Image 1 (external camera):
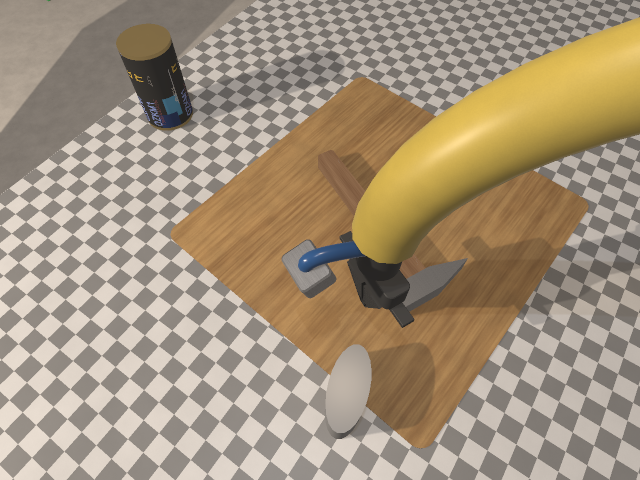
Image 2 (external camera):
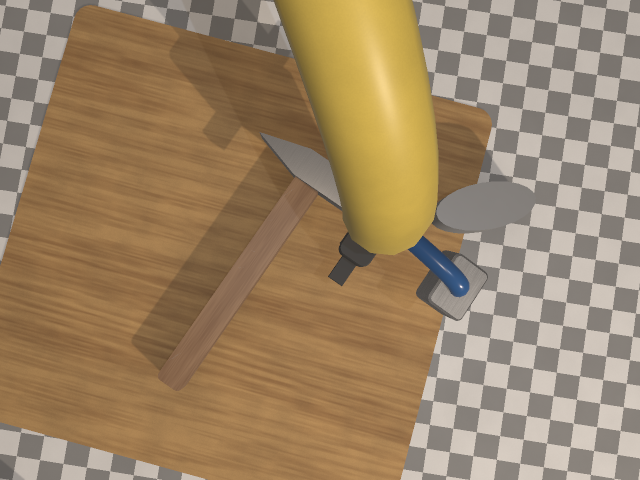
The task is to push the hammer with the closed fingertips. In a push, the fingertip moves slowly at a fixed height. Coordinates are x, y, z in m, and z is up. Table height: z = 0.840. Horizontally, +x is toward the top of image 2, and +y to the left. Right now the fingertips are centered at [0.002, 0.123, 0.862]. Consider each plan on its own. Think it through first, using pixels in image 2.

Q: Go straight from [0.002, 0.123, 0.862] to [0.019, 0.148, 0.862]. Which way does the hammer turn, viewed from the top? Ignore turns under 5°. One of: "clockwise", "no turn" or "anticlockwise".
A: Center of mass: [309, 187]
Path: [369, 227] to [340, 207]
The line of the push goes through the center of mass.
That leaves almost no lever to turn it.
Answer: no turn

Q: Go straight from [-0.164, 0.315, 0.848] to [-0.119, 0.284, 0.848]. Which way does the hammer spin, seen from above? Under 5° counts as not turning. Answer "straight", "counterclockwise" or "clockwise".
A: Center of mass: [309, 187]
Path: [147, 419] to [183, 366]
Looking along the push, its line passes 0.002 m left of the center of mass.
That leaves almost no lever to turn it.
Answer: straight
